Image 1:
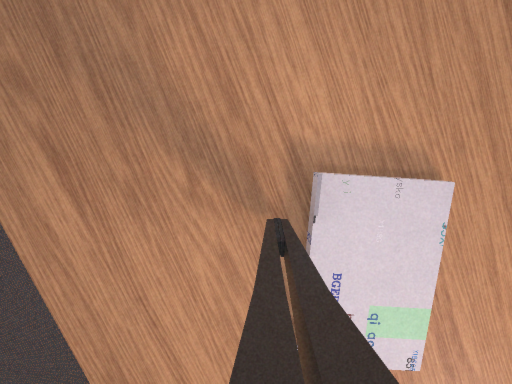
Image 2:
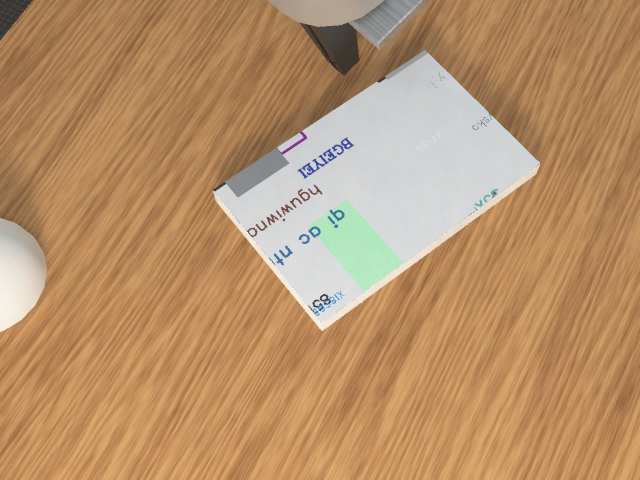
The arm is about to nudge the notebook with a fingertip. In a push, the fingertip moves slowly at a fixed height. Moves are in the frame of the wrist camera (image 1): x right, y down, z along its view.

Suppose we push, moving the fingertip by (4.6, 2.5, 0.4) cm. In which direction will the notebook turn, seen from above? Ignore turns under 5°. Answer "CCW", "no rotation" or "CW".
no rotation

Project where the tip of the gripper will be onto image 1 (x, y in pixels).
(347, 262)

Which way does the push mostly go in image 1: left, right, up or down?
right

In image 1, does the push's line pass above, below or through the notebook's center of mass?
Through it

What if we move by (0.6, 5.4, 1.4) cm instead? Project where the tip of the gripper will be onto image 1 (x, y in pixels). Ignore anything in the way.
(283, 301)

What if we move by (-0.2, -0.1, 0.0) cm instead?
(273, 222)

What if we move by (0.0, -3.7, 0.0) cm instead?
(276, 164)

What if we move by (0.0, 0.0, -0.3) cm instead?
(276, 225)
